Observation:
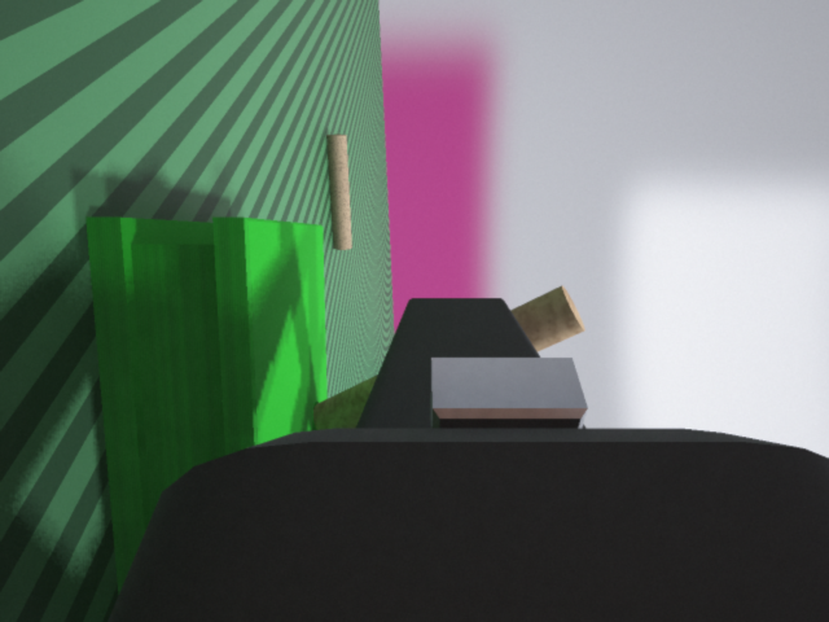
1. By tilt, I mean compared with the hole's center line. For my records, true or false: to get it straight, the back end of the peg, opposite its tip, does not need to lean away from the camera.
False
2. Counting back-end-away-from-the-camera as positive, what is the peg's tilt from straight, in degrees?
-26.6 degrees
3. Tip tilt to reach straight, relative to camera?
26.6° toward the camera.
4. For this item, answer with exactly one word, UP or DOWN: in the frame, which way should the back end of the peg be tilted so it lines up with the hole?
DOWN
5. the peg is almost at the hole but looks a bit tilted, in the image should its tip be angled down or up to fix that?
its tip should be angled up.
